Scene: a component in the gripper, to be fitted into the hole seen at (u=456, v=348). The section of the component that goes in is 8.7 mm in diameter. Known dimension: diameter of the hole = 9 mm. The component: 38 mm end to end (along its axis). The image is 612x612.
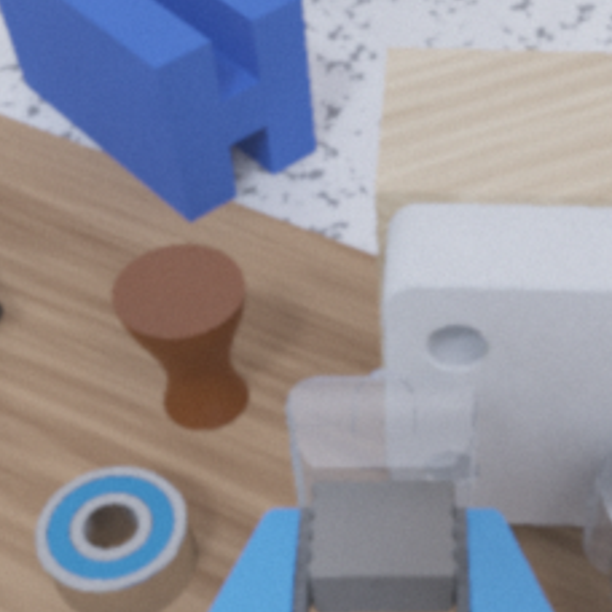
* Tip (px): (384, 380)
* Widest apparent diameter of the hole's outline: 60 px
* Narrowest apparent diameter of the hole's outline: 42 px
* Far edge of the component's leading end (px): (384, 392)
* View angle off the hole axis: 46.2°
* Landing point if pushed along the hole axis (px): (388, 324)
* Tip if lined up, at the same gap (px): (455, 404)
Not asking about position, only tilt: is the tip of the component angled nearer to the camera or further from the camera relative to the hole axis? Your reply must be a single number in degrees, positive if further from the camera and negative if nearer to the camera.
6.4
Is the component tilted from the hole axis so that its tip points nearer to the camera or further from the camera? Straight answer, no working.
Further
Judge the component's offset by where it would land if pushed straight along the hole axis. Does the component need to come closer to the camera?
No.
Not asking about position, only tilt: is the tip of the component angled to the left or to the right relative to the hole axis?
Left
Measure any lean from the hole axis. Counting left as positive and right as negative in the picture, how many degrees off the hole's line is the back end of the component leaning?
-2.8°
